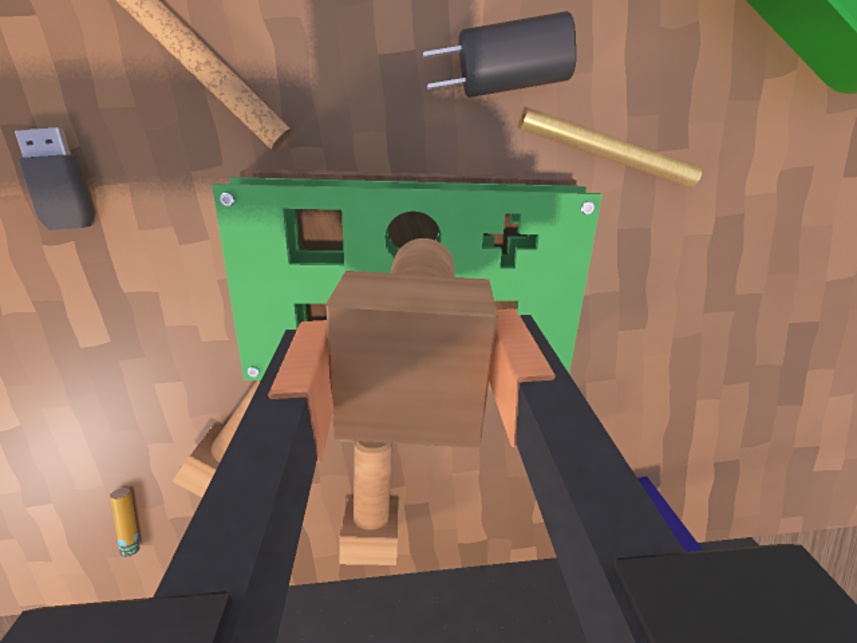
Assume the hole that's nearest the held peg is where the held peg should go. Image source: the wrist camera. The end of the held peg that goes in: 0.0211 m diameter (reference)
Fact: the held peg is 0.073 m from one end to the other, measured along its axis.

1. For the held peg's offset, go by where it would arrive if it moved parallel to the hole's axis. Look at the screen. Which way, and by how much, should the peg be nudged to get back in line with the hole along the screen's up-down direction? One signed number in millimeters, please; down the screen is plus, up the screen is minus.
+1.5 mm
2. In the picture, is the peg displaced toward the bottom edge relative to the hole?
No
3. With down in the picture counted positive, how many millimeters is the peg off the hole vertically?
-1.5 mm
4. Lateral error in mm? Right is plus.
3.6 mm
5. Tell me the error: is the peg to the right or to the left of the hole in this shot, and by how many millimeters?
To the right, 3.6 millimeters
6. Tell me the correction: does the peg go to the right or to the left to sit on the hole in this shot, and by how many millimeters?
To the left, 3.6 millimeters
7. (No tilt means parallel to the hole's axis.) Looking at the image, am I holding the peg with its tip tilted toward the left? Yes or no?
No
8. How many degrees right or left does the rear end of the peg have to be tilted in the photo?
4° right.
